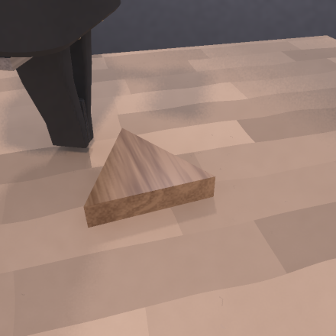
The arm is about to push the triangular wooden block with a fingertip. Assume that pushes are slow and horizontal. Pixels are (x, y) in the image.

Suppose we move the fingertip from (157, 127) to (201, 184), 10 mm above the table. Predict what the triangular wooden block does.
It slides, and turns clockwise by about 15° (seen from above).
